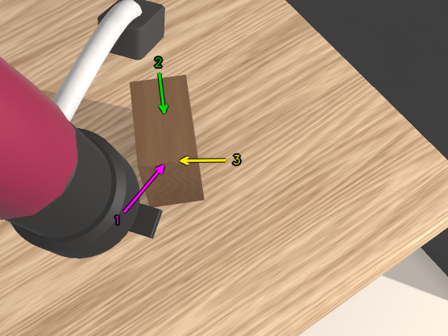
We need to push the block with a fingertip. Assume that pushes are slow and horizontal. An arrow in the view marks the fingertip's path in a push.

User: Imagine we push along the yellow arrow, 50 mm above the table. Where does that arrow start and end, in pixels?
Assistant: From (225, 160) to (181, 160)

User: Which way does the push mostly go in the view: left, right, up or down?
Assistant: left

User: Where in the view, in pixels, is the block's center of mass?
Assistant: (167, 142)

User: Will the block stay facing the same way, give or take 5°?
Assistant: No.
